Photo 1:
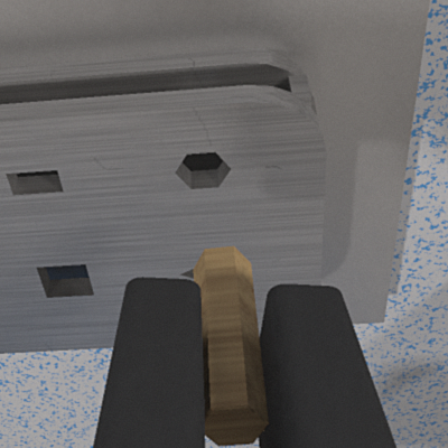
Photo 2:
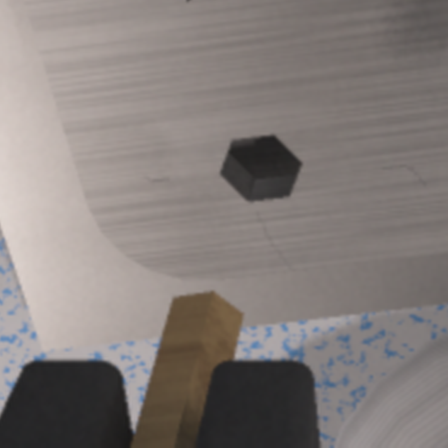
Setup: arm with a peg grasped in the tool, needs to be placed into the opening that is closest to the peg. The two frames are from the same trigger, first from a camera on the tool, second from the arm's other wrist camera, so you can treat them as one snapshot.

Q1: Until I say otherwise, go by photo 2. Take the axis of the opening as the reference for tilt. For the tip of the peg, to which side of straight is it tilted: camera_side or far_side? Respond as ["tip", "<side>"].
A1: ["tip", "camera_side"]
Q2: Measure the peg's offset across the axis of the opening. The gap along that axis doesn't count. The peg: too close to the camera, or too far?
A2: Too far
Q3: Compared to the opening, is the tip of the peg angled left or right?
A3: Left.
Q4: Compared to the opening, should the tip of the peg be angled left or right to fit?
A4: Right.
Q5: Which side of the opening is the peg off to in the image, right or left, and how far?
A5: Left, 0.8 mm
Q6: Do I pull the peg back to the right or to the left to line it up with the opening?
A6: right
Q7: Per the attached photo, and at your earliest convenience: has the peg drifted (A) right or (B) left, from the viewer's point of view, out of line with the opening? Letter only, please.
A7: B
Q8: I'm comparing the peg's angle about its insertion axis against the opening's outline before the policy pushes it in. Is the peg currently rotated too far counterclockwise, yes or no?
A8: Yes.
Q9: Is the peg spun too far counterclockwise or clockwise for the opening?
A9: Counterclockwise
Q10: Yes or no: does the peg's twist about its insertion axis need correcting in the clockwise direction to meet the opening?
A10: Yes
